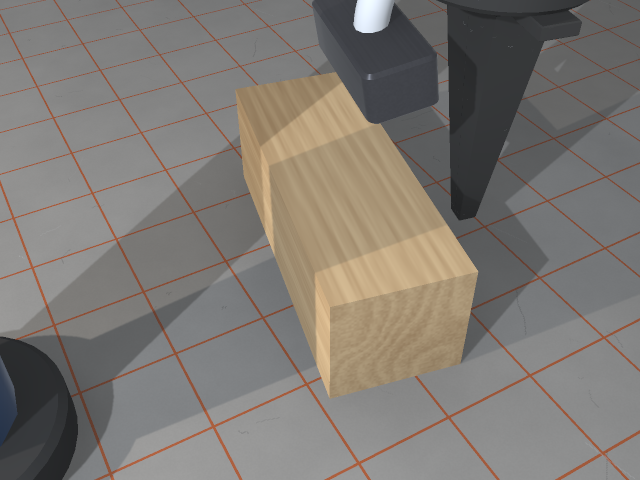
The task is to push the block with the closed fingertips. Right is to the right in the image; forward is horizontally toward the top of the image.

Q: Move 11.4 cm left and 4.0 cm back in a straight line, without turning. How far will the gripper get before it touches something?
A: About 3.0 cm
